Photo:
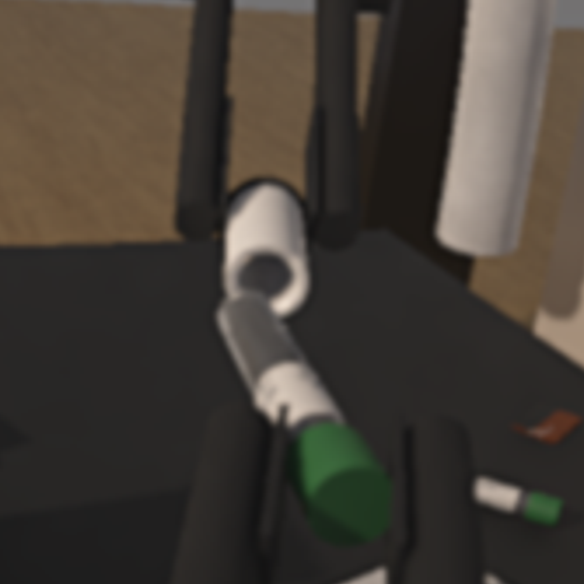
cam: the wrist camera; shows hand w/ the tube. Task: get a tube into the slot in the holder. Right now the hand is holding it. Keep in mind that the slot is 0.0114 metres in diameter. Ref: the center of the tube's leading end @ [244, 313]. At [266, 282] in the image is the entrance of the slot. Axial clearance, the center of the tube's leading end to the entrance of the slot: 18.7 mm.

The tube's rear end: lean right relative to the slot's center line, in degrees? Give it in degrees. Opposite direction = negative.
+11
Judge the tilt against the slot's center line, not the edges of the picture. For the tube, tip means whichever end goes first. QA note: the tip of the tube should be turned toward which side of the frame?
Right
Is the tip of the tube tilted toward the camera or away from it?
away
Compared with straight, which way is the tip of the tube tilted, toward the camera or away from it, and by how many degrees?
Away from the camera, 6°
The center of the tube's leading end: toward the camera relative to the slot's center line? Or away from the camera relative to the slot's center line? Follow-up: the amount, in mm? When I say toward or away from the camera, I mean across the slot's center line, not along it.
Toward, 2.3 mm
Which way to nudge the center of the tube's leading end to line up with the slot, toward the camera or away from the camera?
Away
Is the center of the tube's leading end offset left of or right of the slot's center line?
Left
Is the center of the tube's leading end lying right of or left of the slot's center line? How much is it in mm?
Left, 4.1 mm
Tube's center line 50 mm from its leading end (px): [311, 434]
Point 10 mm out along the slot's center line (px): [267, 304]
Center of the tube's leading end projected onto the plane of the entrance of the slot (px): [245, 271]
